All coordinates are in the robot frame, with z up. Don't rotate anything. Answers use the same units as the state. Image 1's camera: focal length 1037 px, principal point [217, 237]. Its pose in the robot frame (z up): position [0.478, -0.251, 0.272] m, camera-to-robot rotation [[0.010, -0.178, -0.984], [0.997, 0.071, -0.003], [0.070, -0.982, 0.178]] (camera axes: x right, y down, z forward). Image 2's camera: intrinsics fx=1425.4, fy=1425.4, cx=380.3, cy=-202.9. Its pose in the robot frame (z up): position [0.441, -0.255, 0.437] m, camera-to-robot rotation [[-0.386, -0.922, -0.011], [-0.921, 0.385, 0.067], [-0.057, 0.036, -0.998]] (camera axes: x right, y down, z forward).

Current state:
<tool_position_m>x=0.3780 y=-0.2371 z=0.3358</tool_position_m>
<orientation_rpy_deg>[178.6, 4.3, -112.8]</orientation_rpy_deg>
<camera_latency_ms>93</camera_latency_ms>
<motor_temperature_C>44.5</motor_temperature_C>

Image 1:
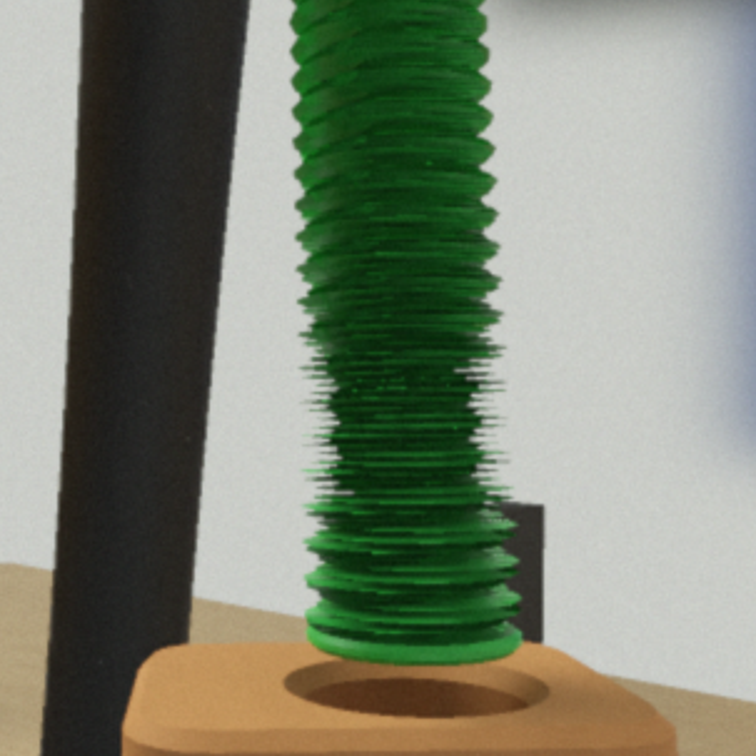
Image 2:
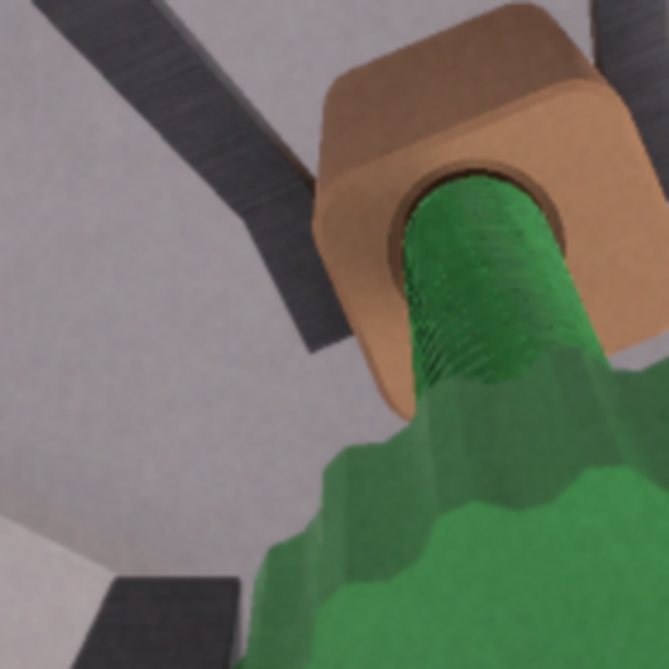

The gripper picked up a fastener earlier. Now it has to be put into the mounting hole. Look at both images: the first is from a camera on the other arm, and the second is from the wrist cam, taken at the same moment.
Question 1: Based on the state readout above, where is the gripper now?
x=0.3780 y=-0.2371 z=0.3358
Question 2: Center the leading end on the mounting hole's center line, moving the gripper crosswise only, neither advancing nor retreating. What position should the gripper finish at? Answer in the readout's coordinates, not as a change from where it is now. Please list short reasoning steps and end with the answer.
Now at x=0.3780 y=-0.2371 z=0.3358
Move by x=-0.0010 y=0.0001 z=0.0000
x: 0.3780 - 0.0010 = 0.3770
y: -0.2371 + 0.0001 = -0.2370
z: 0.3358 + 0.0000 = 0.3358
=> x=0.3770 y=-0.2370 z=0.3358
